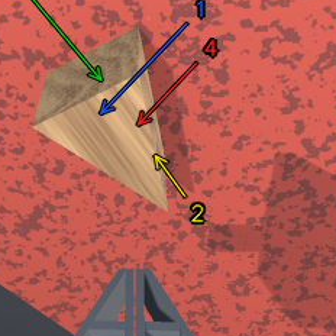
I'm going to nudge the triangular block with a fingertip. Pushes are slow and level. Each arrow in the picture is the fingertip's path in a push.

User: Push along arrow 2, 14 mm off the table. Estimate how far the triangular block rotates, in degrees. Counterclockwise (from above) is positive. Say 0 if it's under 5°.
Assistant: 0
